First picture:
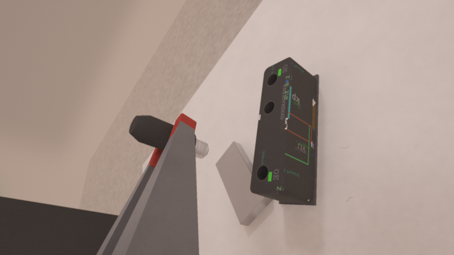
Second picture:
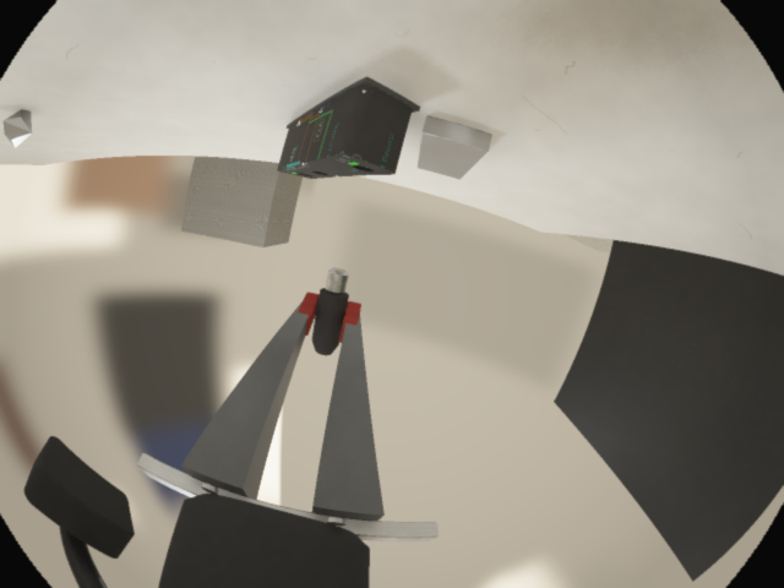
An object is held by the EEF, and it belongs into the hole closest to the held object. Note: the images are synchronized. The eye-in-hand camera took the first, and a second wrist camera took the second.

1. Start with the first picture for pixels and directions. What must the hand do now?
It's lined up and straight, so slide it straight in.
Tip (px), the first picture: (205, 151)
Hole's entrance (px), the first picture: (262, 172)
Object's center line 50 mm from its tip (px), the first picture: (139, 126)
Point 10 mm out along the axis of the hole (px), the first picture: (254, 169)
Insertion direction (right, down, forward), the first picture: [0.76, 0.35, 0.55]
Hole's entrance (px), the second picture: (363, 168)
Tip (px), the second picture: (339, 269)
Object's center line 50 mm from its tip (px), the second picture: (324, 346)
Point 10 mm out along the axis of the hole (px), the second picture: (359, 185)
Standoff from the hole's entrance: 60.3 mm
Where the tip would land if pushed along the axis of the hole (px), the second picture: (363, 168)
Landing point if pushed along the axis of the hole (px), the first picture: (262, 172)
